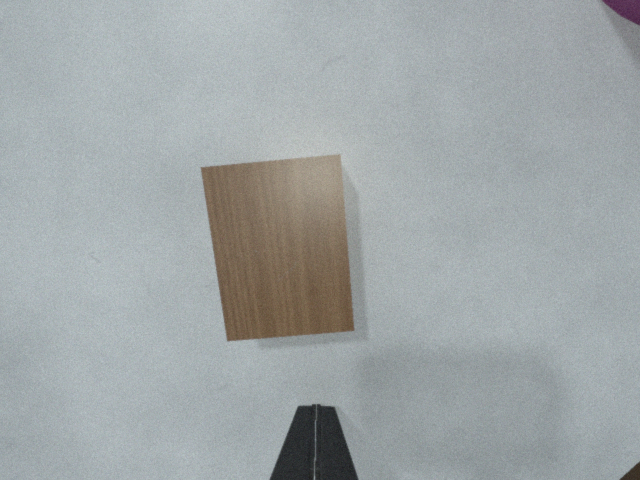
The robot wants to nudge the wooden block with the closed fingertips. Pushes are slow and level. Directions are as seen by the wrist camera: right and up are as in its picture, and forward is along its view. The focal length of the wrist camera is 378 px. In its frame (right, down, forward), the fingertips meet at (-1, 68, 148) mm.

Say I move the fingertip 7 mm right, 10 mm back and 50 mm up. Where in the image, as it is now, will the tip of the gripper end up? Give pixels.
(334, 290)

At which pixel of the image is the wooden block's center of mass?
(284, 244)

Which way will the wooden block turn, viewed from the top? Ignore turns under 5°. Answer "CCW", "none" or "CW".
CCW

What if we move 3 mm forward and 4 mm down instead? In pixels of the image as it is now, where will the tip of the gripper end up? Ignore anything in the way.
(316, 419)

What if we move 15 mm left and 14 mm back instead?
(272, 431)

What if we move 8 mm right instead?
(337, 413)
